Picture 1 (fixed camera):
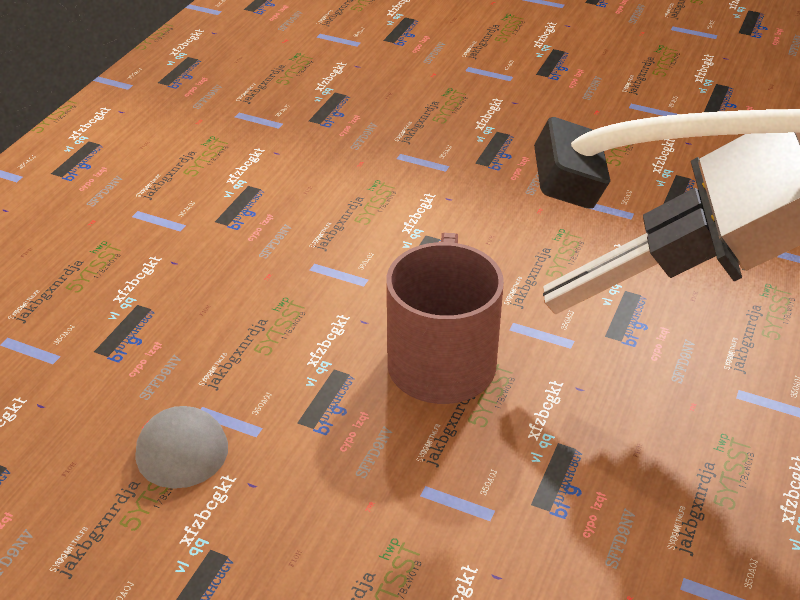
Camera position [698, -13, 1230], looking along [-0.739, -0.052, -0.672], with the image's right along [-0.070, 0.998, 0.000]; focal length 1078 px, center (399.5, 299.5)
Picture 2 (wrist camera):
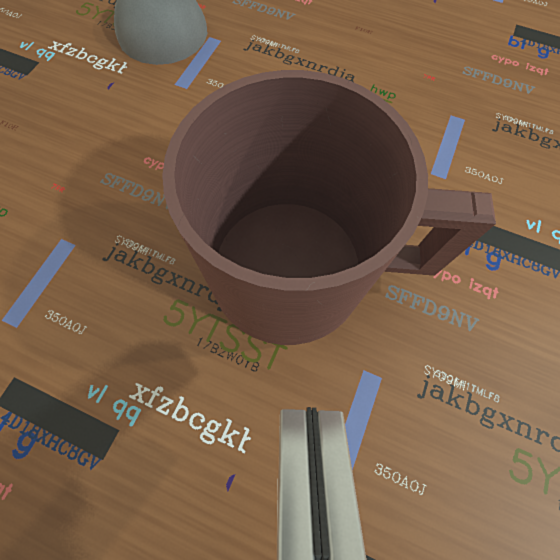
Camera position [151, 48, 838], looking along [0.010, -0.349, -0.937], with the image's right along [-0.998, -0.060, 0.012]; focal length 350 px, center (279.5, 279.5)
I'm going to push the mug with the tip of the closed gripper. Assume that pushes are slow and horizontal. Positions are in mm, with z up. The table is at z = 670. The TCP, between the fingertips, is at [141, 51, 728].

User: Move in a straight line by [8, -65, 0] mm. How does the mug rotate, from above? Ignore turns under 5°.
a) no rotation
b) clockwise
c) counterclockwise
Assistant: b

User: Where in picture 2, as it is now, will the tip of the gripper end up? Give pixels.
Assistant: [293, 224]

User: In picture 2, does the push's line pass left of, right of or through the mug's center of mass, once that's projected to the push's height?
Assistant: Left of it

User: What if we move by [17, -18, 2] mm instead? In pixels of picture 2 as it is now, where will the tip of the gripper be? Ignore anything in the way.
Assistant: [256, 355]

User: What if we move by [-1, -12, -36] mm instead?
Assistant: [303, 387]

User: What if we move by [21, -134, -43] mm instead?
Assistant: [271, 149]

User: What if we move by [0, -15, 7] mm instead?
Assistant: [313, 368]
